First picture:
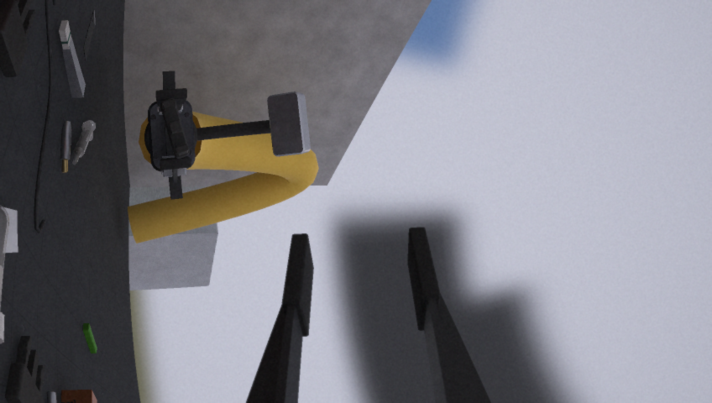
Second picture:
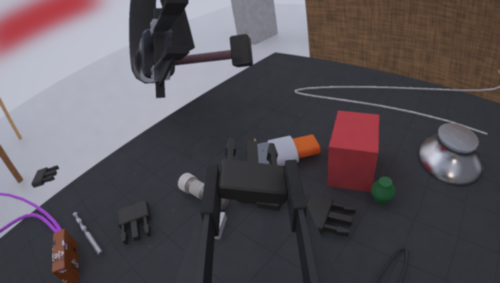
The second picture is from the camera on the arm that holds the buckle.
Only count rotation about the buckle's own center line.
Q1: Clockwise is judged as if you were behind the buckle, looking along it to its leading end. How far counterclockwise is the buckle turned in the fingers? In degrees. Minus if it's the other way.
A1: -12.9

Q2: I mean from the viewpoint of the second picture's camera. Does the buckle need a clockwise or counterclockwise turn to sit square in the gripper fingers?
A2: counterclockwise

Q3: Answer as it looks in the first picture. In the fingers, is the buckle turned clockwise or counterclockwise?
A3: counterclockwise

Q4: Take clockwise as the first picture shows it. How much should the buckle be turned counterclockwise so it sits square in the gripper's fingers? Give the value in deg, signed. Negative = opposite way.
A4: -12.9
